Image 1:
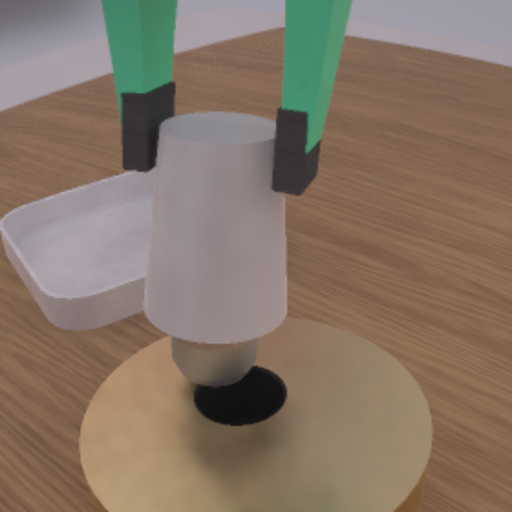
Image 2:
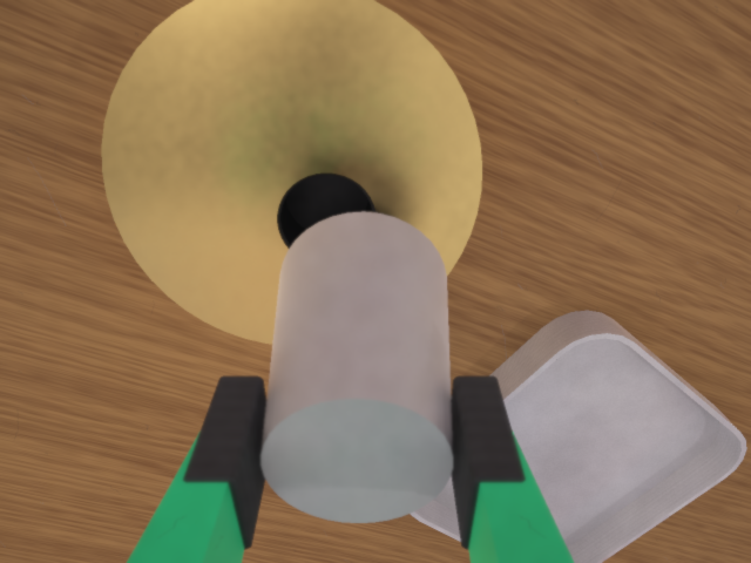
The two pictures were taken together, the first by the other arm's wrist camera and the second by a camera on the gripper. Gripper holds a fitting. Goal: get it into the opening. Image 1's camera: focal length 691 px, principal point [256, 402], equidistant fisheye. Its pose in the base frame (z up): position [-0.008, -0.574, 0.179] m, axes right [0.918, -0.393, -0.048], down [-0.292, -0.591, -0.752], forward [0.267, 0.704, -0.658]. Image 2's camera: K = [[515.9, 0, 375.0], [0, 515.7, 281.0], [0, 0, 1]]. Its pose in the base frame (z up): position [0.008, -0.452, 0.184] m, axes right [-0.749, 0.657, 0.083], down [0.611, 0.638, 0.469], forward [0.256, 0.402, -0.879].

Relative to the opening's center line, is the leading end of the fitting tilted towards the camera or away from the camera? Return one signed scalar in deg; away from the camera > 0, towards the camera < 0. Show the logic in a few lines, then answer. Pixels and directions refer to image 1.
If it were straight, the fitting would be seen about 52° from end-on
It's seen about 55° from end-on
Its tail end leans 55 - 52 = 3° away from the camera, so its leading end points towards the camera
Answer: -3

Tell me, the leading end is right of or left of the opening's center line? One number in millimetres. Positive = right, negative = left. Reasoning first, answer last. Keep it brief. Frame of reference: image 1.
Leading end at [213, 365], opening at [240, 393]
Gap along the axis ≈ 4.3 mm
Pushed straight in, it lands at [215, 375]
Its miss has a component of 23.2 px left
Scale that way ≈ 2.96 px/mm
Offset = 23.2 / 2.96 = 7.8 mm
Answer: -7.8

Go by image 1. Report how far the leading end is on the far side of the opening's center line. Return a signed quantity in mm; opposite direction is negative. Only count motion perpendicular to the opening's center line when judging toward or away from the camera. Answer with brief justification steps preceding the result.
Image 1: leading end at [213, 365], opening at [240, 393]
Image 2: leading end at [365, 245], opening at [327, 221]
Let g be the gap along the axis, d the offset away from image 1's camera, and s the offset to the right in image 1
s ≈ -7.8 mm
In image 1 it looks 10.3 mm out along the axis: 0.76 g + 0.65 d + 0.01 s = 10.3
In image 2 it looks 7.5 mm out along the axis: 0.36 g + 0.84 d + 0.41 s = 7.5
Solving: g = 4.4 mm, d = 10.9 mm
Answer: 10.9

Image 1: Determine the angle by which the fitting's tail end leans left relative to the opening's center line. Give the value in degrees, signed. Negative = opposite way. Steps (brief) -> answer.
Leading end at [213, 365]
50 mm back along its center line: [217, 230]
If it were straight, that would be at [199, 234]
The difference has a component of 18.1 px right
At about 3.34 px/mm, that's 18.1 / 3.34 = 5.4 mm
Its tail end leans asin(5.4 / 50) = 6° that way, so its leading end points left
Answer: -6

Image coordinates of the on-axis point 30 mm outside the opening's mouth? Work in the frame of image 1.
[233, 318]

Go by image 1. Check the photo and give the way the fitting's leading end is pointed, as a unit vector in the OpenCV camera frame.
[-0.06, 0.78, 0.62]

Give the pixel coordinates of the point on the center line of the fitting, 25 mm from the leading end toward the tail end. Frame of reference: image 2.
[363, 290]

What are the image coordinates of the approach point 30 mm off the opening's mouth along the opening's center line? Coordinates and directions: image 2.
[327, 263]

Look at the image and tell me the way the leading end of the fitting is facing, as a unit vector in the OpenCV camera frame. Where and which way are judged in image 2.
[0.00, -0.54, 0.84]

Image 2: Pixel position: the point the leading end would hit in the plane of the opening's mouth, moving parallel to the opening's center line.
[364, 240]

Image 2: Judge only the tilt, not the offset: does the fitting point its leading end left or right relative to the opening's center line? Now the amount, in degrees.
5° right

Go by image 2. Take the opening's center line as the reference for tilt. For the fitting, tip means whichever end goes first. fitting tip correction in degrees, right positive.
-5
